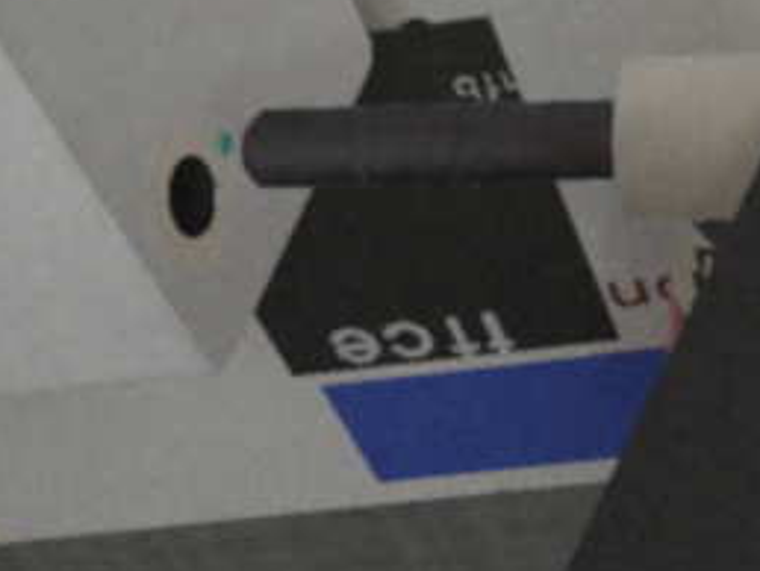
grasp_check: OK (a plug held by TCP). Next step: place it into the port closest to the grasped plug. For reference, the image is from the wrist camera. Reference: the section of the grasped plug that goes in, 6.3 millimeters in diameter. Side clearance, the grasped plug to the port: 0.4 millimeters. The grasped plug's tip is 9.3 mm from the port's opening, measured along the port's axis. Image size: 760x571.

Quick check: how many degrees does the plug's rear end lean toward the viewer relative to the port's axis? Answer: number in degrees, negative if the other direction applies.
-5.1
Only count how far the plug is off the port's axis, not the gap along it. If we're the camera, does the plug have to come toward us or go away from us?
away from us
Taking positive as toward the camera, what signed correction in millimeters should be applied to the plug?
-6.2 mm
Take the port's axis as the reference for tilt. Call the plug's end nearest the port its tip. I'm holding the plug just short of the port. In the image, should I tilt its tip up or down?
Down
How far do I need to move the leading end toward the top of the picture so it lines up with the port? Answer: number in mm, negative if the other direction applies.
-3.2
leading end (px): (253, 148)
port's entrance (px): (192, 196)
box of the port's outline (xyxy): [167, 154, 217, 238]
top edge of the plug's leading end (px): (254, 121)
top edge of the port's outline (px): (189, 153)
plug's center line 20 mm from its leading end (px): (504, 142)
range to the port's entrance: 13.3 cm
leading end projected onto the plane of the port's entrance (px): (144, 162)
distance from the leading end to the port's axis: 6.9 mm
